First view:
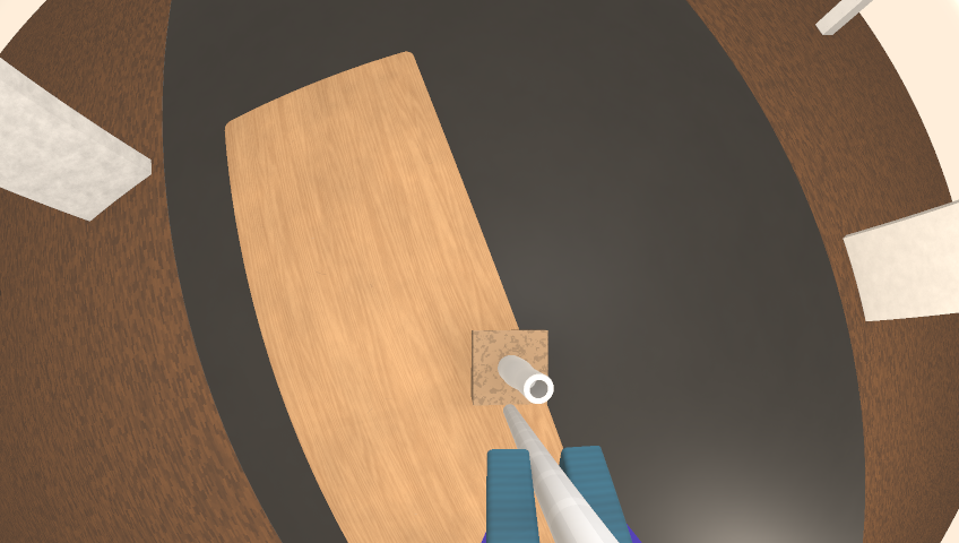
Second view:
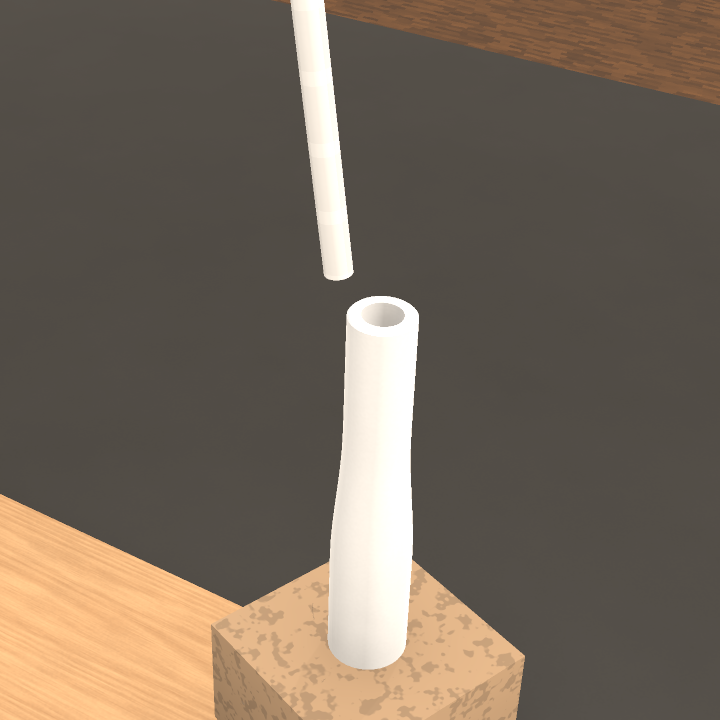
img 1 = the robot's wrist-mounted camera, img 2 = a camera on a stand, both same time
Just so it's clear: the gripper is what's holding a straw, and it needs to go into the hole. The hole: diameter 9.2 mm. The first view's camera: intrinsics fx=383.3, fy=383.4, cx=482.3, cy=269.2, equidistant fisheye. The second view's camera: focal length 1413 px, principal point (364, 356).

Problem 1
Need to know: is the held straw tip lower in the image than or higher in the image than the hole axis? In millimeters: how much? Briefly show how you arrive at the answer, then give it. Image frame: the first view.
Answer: Tip at (509, 410), hole at (538, 389)
Gap along the axis ≈ 19.4 mm
Pushed straight in, it lands at (504, 401)
Its miss has a component of 11.6 px toward the bottom of the picture
Scale that way ≈ 2.01 px/mm
Offset = 11.6 / 2.01 = 5.8 mm
Final answer: 5.8 mm lower
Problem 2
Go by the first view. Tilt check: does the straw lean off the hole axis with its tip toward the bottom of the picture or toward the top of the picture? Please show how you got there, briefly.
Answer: Tip at (509, 410)
50 mm back along its center line: (519, 429)
If it were straight, that would be at (531, 444)
The difference has a component of 15.9 px toward the top of the picture
At about 3.07 px/mm, that's 15.9 / 3.07 = 5.2 mm
Its back end leans asin(5.2 / 50) = 6° that way, so its tip points toward the bottom of the picture
Final answer: Down
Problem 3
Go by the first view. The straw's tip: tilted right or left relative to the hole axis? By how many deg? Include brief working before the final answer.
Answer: Tip at (509, 410)
50 mm back along its center line: (519, 429)
If it were straight, that would be at (531, 444)
The difference has a component of 12.1 px left
At about 3.25 px/mm, that's 12.1 / 3.25 = 3.7 mm
Its back end leans asin(3.7 / 50) = 4° that way, so its tip points right
Final answer: 4° right
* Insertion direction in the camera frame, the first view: [-0.07, 0.15, 0.99]
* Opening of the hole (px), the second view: (382, 314)
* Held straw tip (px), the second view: (338, 272)
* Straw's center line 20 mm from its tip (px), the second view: (327, 178)
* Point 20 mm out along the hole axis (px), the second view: (387, 231)
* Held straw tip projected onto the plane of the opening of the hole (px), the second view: (336, 355)
